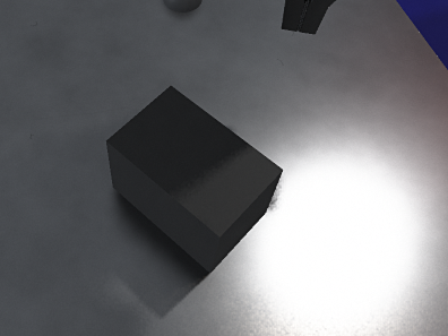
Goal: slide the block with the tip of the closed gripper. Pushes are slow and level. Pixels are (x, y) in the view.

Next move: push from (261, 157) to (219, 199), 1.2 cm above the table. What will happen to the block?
It slides, and turns clockwise by about 20° (seen from above).
